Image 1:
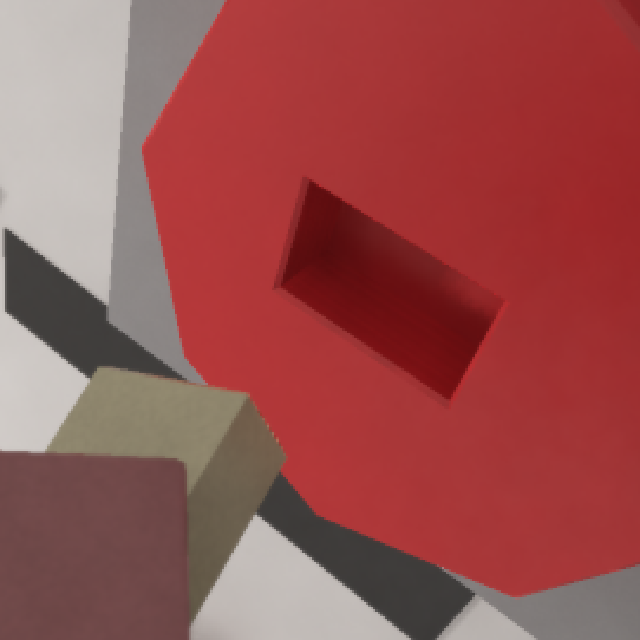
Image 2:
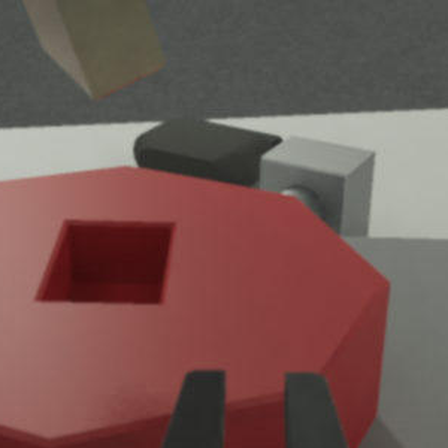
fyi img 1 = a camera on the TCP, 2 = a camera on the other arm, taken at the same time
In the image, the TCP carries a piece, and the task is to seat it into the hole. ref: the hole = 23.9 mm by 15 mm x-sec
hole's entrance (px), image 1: [378, 296]

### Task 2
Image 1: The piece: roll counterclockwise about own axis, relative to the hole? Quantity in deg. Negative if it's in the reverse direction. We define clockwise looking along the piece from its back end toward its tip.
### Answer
27

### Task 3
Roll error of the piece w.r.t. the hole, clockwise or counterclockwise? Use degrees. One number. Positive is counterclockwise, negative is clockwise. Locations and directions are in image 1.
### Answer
27
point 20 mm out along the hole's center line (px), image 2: [103, 113]
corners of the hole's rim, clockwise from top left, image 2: [67, 221], [172, 223], [159, 302], [38, 299]
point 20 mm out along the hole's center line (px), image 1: [261, 396]
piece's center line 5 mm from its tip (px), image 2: [89, 24]
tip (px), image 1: [193, 405]

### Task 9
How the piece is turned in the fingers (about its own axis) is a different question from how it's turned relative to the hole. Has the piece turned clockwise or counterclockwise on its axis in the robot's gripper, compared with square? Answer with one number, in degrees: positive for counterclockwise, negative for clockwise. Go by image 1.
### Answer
28
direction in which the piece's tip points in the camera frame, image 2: [0.25, 0.70, 0.66]

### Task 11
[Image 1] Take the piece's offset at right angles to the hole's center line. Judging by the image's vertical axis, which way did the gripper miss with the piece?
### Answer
Up

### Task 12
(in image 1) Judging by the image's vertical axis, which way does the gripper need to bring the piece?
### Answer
Down
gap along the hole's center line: 26 mm

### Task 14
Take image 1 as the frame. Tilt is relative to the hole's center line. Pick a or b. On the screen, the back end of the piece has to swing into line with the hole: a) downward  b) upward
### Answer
b

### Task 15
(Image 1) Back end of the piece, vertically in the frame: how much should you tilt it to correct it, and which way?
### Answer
18°, up
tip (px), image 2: [103, 60]
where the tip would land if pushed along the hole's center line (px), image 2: [111, 246]
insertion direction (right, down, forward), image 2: [-0.02, 0.86, 0.51]
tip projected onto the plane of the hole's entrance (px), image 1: [347, 278]
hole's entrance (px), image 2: [110, 259]

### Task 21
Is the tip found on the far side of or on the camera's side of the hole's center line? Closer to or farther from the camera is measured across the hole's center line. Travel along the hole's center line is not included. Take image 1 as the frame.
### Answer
far side
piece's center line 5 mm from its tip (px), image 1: [168, 447]
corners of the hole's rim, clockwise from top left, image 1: [306, 182], [501, 303], [446, 404], [277, 289]

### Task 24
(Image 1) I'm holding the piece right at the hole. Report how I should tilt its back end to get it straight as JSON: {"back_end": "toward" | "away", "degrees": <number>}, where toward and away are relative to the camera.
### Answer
{"back_end": "toward", "degrees": 10}

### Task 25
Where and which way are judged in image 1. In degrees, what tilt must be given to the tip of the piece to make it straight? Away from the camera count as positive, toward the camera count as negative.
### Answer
+10°

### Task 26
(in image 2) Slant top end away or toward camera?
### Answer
away
